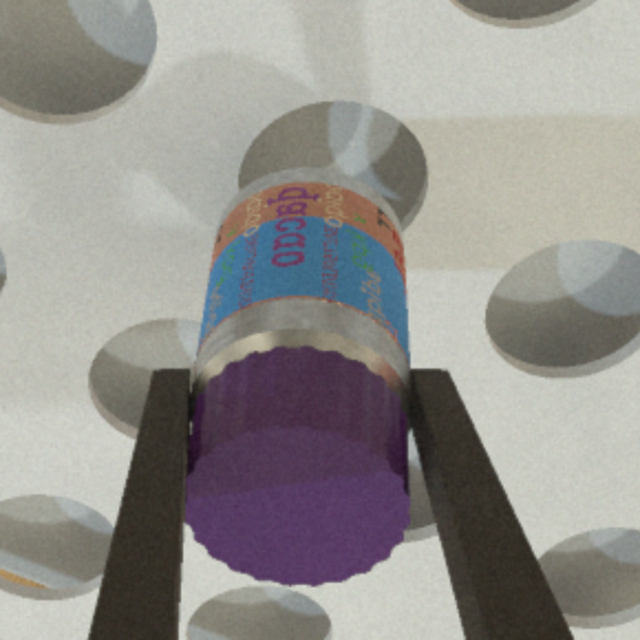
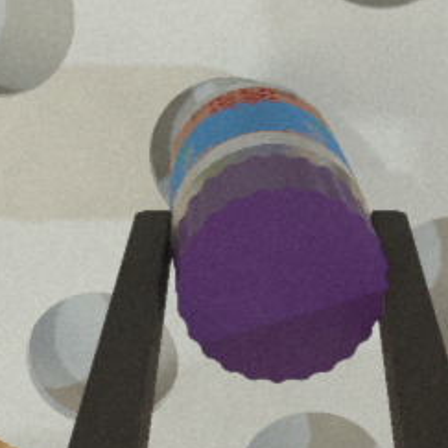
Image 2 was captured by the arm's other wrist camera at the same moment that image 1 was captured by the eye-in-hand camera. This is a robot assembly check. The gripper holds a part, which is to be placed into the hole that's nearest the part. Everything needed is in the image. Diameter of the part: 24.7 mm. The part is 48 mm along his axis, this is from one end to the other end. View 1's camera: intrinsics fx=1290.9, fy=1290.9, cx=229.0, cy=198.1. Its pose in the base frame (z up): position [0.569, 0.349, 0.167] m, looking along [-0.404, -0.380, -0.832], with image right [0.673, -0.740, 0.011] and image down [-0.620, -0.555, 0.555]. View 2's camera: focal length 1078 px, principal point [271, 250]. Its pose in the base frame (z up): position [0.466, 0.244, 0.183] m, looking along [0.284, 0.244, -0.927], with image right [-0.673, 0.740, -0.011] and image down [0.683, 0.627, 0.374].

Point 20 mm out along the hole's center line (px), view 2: [225, 199]
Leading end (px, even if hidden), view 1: [309, 238]
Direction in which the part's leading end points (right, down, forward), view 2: [-0.08, -0.37, 0.92]
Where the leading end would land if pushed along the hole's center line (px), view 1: [305, 199]
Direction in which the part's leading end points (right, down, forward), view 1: [0.08, -0.55, 0.83]
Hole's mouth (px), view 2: [231, 158]
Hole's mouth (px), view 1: [333, 184]
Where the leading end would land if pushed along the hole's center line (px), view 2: [254, 142]

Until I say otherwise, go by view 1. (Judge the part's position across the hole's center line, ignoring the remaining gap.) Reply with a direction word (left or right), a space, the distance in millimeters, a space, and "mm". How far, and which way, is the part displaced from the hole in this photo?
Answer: left 4 mm

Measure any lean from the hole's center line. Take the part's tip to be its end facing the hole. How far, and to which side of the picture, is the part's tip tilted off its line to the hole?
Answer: 5° to the right

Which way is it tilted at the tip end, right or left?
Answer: right
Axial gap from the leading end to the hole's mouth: 9 mm
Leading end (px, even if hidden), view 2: [253, 159]
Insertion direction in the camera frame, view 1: [-0.01, -0.55, 0.83]

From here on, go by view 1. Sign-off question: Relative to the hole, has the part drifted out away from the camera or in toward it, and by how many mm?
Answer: Out away from the camera, 2 mm

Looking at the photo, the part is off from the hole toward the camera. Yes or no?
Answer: No

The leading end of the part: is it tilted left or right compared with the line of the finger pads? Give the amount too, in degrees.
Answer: Right, 5°
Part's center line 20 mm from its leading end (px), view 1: [304, 334]
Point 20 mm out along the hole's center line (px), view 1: [345, 271]
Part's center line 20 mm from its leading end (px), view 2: [263, 203]

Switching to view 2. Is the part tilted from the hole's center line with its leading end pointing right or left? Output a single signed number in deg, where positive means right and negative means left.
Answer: -5
